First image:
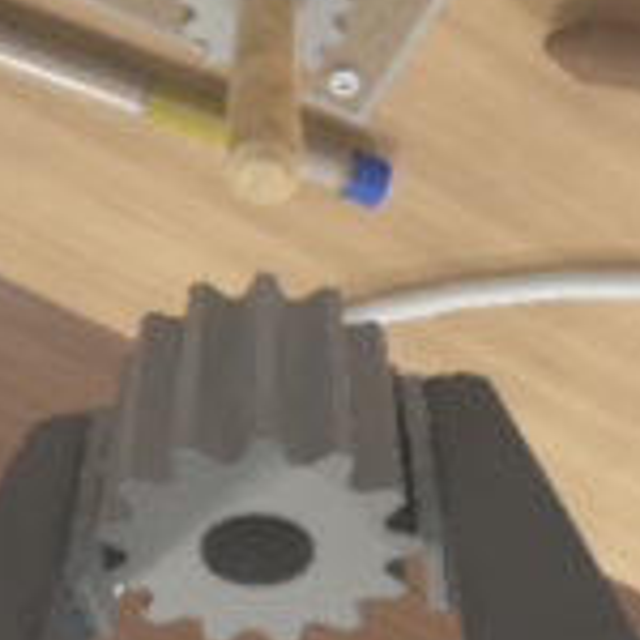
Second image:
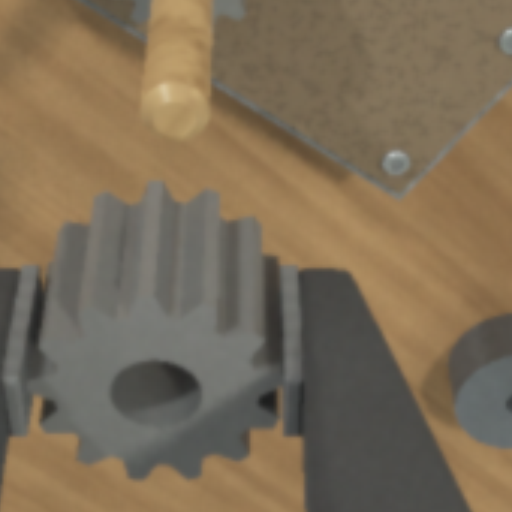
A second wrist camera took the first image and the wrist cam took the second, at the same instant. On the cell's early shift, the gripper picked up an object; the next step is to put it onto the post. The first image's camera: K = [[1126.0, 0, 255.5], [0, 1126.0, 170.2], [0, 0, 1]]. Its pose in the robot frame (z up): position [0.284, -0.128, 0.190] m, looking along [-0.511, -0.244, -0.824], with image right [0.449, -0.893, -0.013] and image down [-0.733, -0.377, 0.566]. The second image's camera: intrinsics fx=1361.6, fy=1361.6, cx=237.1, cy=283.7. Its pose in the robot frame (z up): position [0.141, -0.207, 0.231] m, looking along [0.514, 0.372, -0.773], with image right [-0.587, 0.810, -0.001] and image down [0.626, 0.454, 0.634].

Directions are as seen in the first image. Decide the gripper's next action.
It's lined up and straight, so push it straight on.
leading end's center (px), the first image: (259, 379)
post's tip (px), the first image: (262, 180)
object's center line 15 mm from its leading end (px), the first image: (257, 517)
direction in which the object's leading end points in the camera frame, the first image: [0.01, -0.57, 0.82]
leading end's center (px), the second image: (164, 275)
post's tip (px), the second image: (174, 119)
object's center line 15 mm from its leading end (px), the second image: (157, 372)
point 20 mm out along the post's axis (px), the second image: (167, 215)
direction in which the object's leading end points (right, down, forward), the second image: [0.00, -0.63, 0.77]
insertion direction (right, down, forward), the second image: [0.00, -0.63, 0.77]
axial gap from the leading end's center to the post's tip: 30.8 mm
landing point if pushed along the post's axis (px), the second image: (174, 119)
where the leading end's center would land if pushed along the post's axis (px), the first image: (262, 181)
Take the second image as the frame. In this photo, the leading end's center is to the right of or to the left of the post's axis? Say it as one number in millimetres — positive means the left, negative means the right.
0.0
